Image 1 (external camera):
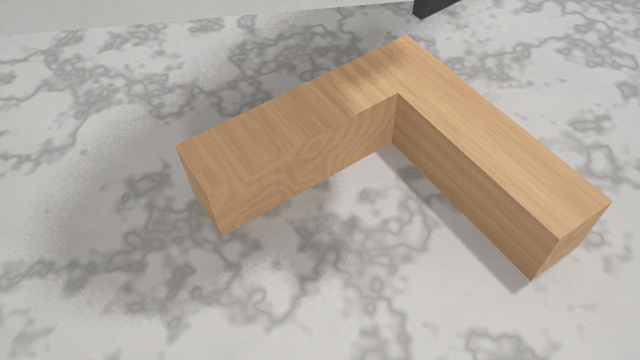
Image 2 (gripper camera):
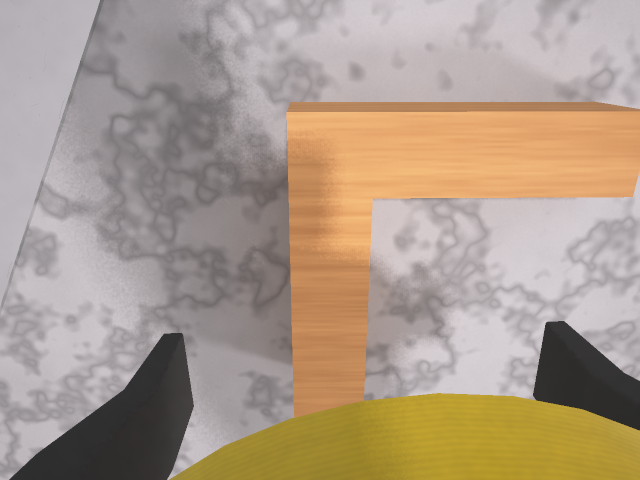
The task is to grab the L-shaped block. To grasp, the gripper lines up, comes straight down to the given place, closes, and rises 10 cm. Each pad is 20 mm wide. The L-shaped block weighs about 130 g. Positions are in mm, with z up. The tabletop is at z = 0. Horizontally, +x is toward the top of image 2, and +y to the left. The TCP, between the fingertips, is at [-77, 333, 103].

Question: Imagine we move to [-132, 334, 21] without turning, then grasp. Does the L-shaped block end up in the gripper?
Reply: Yes
